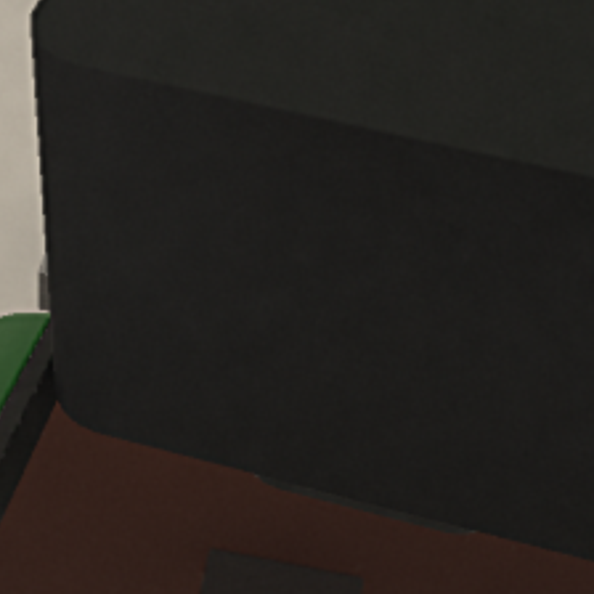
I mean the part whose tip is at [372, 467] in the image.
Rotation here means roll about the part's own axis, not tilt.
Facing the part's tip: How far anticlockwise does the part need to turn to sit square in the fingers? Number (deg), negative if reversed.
-11

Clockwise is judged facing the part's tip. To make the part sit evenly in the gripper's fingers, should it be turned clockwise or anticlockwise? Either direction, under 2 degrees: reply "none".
Clockwise

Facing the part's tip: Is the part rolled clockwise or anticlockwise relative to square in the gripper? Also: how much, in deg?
Anticlockwise, 11 degrees

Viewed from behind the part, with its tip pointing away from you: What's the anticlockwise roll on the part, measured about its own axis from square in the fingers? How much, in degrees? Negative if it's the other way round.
-11
